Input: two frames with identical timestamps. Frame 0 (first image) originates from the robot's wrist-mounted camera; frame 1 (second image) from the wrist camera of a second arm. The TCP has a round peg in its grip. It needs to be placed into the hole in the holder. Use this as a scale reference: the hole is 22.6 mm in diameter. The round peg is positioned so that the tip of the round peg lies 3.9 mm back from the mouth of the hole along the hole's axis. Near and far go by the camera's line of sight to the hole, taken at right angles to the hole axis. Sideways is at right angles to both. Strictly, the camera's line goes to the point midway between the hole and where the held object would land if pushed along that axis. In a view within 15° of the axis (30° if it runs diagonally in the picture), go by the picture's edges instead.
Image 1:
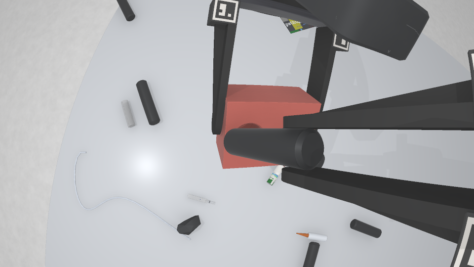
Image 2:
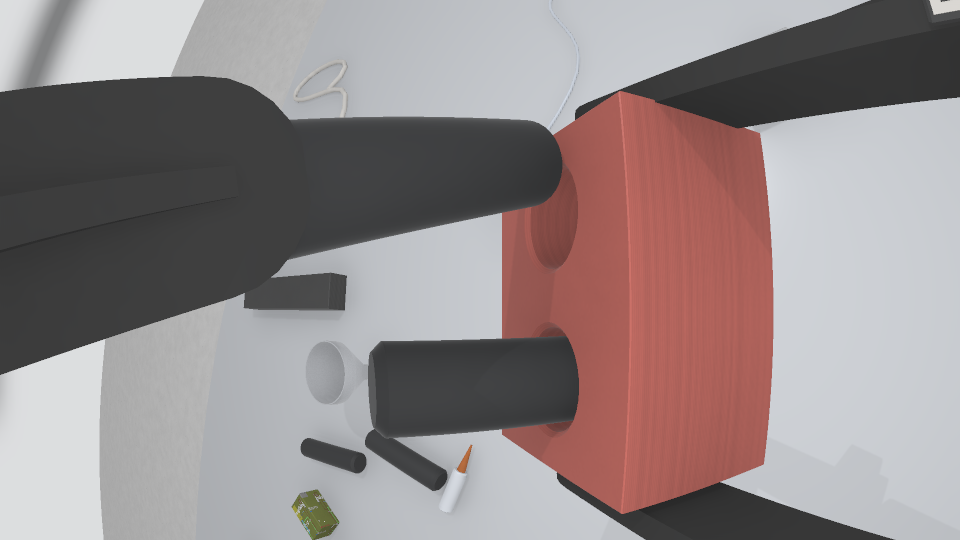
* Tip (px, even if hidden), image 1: [234, 141]
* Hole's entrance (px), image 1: [248, 138]
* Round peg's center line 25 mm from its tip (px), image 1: [253, 143]
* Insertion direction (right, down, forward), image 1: [-0.21, -0.48, 0.85]
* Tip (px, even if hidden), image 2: [530, 163]
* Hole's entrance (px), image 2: [548, 216]
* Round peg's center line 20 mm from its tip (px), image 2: [466, 168]
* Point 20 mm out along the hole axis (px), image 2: [458, 210]
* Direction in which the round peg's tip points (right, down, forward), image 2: [0.66, -0.22, 0.72]
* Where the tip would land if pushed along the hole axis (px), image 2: [546, 165]
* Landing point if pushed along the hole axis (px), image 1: [233, 138]
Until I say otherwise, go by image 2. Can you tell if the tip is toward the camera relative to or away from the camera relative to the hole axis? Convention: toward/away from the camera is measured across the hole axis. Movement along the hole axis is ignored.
Away
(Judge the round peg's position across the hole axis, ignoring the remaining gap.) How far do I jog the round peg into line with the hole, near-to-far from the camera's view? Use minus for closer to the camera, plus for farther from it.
-3.1 mm
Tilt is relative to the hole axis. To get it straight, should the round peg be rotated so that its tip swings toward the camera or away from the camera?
Toward the camera
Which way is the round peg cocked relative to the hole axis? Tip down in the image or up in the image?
Up
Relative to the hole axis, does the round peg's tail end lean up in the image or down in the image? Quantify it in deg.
8 degrees down
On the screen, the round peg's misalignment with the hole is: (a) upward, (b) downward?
(a) upward
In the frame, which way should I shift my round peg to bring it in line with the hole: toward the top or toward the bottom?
bottom
